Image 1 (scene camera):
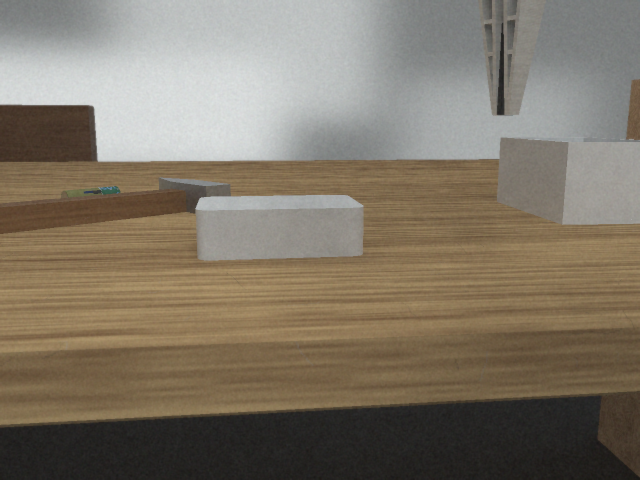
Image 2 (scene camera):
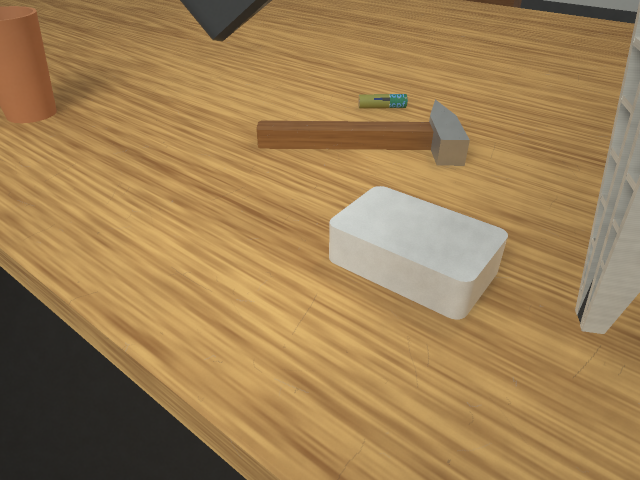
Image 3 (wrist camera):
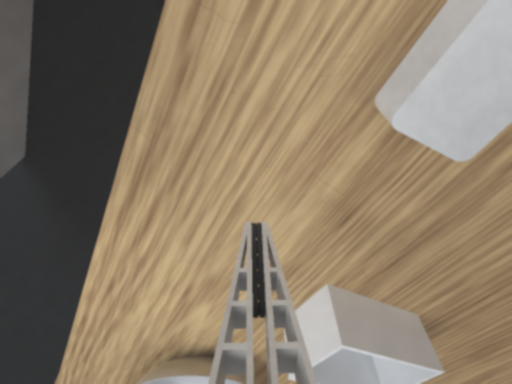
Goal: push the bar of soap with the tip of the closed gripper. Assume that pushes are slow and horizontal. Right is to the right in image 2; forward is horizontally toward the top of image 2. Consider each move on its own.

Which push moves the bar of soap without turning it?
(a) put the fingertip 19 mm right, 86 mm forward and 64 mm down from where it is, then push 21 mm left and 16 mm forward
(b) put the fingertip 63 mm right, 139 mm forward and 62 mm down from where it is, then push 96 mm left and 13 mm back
(a)

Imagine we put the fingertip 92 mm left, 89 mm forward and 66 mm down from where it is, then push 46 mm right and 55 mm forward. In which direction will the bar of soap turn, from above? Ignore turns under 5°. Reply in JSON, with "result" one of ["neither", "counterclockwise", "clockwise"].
{"result": "clockwise"}

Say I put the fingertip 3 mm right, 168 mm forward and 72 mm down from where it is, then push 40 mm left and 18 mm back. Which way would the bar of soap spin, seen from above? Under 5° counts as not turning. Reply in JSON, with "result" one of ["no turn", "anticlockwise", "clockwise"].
{"result": "anticlockwise"}

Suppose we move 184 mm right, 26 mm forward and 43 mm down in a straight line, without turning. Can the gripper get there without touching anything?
No.

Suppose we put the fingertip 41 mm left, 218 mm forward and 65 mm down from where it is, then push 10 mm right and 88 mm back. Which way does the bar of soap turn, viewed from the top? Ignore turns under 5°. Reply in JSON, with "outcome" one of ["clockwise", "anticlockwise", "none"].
{"outcome": "anticlockwise"}

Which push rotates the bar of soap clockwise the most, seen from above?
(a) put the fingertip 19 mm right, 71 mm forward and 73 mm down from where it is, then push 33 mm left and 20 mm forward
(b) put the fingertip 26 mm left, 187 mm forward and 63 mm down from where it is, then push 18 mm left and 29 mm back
(a)

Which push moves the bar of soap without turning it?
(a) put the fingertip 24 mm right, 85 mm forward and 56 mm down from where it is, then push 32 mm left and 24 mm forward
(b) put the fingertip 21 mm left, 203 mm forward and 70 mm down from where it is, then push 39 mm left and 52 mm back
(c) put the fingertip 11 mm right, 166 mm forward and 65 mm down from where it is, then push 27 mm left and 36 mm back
(a)
